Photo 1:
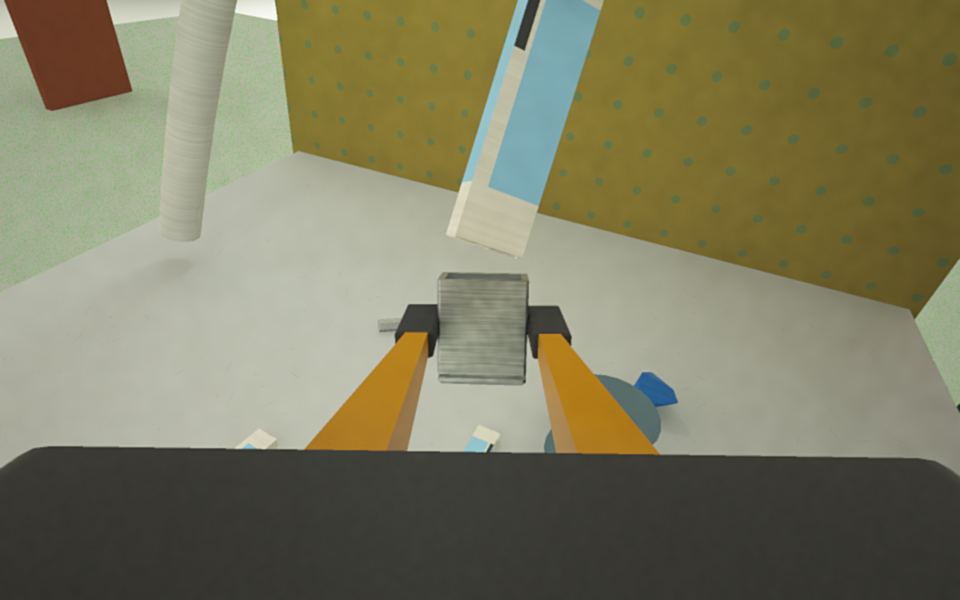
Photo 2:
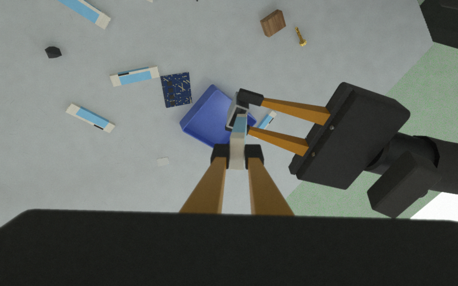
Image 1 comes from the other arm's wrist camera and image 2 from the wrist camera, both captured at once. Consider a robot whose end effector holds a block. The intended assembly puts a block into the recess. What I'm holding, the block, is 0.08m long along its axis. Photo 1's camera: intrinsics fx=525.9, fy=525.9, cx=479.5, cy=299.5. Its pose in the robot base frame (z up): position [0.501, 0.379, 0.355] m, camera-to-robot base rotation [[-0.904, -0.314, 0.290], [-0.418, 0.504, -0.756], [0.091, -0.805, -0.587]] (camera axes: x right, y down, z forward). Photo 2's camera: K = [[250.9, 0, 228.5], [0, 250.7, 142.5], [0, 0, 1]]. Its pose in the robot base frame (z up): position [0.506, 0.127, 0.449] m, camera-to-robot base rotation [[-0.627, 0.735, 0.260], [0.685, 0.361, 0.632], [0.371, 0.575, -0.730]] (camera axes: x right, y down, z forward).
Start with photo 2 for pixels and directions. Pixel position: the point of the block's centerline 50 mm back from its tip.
[239, 140]
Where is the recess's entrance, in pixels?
[237, 118]
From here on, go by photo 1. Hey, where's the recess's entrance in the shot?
[483, 276]
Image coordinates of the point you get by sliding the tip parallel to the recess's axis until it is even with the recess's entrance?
[483, 279]
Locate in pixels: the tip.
[483, 247]
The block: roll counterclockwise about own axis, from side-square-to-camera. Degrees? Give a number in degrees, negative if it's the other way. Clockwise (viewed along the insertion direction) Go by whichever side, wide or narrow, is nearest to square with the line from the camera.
20
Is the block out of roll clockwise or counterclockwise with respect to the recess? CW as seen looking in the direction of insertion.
Counterclockwise
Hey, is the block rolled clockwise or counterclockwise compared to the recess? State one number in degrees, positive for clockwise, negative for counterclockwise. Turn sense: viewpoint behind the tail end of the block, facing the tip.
-22
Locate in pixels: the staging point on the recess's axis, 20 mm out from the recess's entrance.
[485, 202]
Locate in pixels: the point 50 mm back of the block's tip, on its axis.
[541, 61]
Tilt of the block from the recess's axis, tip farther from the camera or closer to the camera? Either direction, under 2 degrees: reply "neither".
Closer
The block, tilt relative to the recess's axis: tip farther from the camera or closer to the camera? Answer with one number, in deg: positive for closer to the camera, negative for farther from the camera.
9
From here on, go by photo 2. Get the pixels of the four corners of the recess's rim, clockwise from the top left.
[236, 106], [246, 110], [238, 129], [228, 125]
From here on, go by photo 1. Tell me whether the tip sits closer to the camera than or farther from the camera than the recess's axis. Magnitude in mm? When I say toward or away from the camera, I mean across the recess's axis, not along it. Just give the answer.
Closer, 4 mm
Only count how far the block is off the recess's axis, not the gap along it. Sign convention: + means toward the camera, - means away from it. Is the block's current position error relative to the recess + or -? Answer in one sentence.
The error is +.
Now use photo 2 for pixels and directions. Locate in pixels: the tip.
[242, 124]
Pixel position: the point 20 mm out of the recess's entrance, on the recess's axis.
[237, 130]
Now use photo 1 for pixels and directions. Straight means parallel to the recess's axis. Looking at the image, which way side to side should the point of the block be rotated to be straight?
Right
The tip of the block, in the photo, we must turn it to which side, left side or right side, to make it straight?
right
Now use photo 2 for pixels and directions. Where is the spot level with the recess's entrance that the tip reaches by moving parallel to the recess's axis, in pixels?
[242, 119]
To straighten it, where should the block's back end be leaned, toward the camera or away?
It should be leaned away from the camera.
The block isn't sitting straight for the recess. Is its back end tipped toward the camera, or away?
Toward
